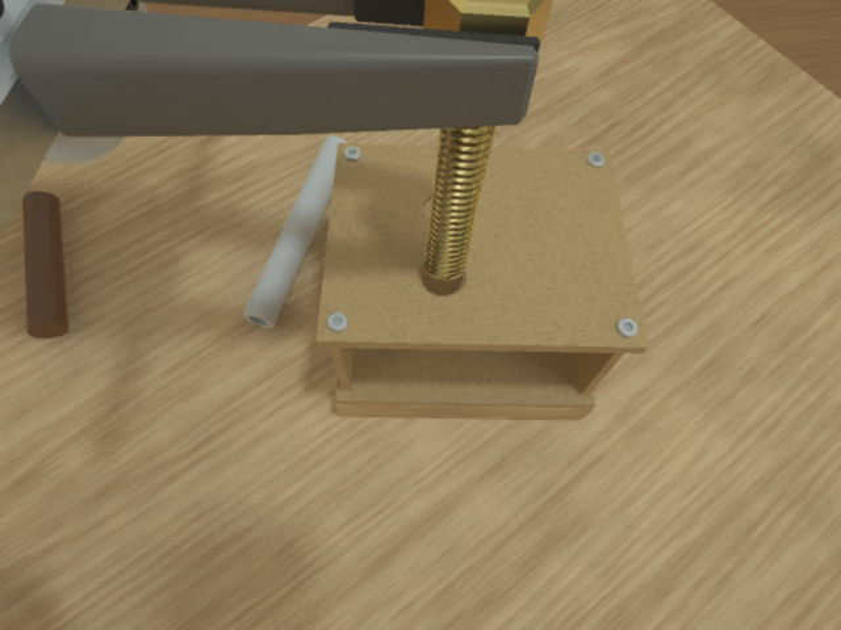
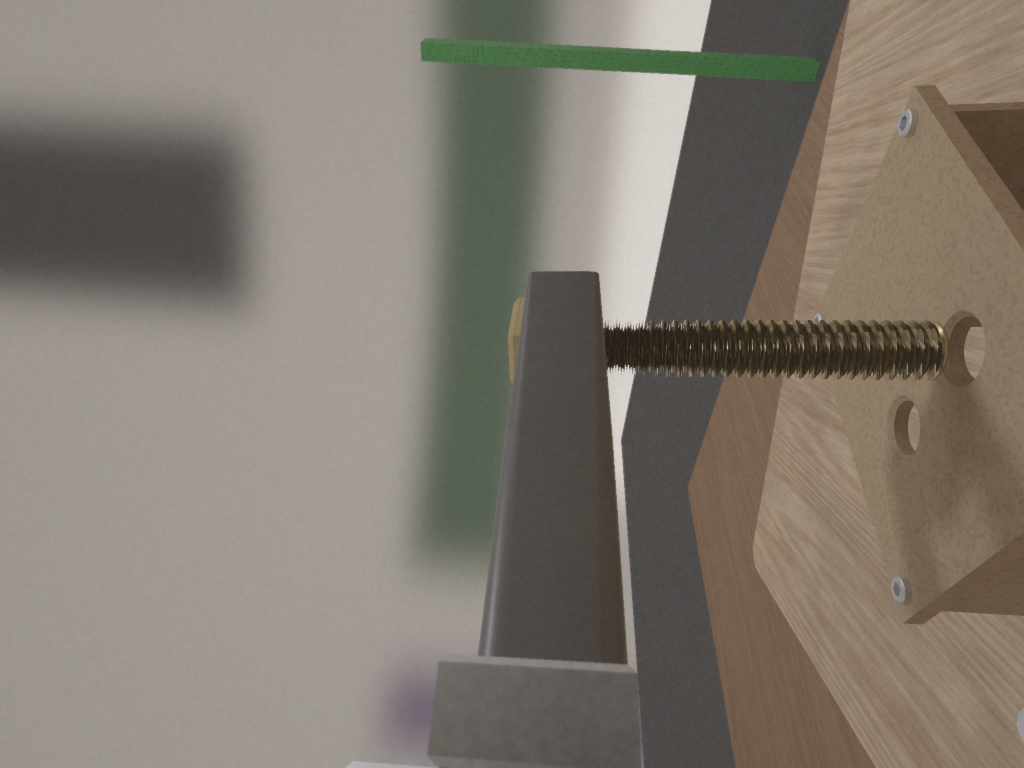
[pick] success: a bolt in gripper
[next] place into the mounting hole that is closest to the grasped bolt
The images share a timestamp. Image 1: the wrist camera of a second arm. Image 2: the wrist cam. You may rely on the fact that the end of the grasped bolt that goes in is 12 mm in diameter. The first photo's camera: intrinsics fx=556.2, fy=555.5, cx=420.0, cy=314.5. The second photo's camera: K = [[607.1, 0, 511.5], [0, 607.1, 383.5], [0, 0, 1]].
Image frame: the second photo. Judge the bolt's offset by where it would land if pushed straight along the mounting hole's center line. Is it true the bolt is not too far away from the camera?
No
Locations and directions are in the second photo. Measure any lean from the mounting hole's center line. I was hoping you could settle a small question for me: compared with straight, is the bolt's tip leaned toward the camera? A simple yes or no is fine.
Yes
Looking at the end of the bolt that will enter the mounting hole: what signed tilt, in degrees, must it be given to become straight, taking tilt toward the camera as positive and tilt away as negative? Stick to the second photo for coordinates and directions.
-2.9°
